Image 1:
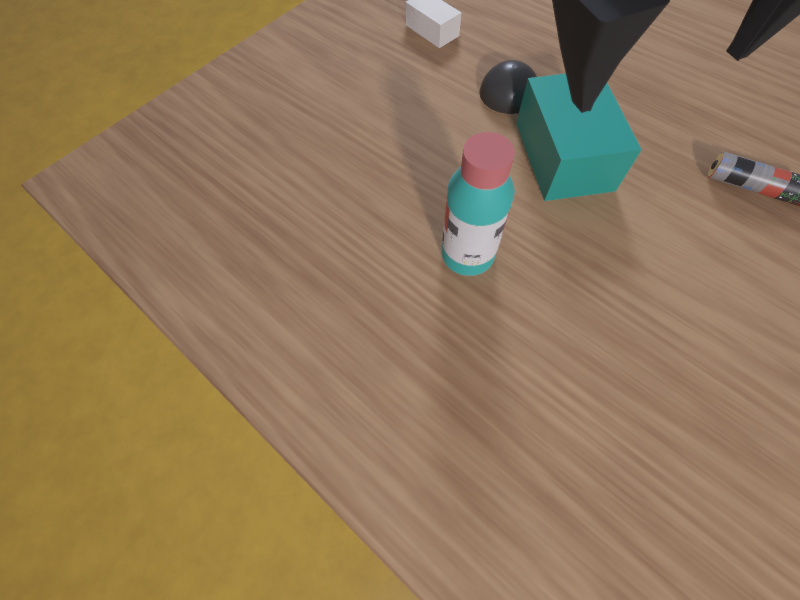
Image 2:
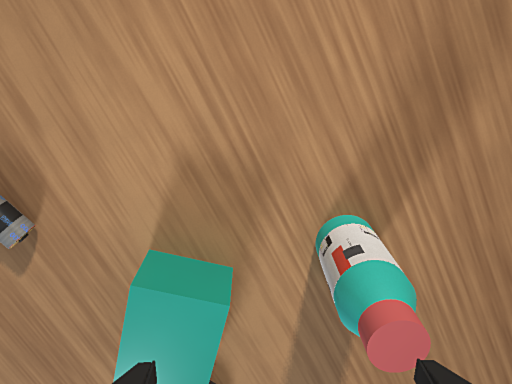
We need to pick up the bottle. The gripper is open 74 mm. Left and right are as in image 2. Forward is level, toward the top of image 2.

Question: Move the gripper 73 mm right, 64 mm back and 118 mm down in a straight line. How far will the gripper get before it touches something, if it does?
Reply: About 131 mm
